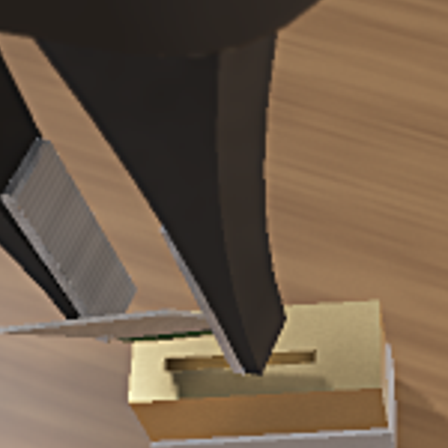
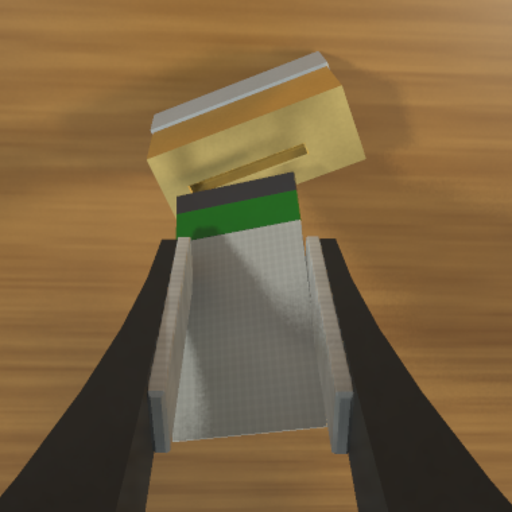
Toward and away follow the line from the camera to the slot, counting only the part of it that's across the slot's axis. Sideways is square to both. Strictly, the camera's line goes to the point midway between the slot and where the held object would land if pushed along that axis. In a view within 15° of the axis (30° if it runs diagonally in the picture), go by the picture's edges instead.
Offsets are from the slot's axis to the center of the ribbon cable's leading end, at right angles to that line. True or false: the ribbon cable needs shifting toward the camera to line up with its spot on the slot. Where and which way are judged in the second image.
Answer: False
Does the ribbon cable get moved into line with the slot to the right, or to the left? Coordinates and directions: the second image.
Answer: right
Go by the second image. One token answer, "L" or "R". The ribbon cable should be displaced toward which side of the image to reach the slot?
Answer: R
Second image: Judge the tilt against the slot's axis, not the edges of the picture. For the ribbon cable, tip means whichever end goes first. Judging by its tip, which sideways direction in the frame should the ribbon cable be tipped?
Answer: Left
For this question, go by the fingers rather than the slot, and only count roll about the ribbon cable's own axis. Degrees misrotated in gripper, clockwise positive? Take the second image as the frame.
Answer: -17°
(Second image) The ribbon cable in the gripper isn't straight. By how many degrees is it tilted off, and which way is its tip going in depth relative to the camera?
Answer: 31°, tip toward the camera
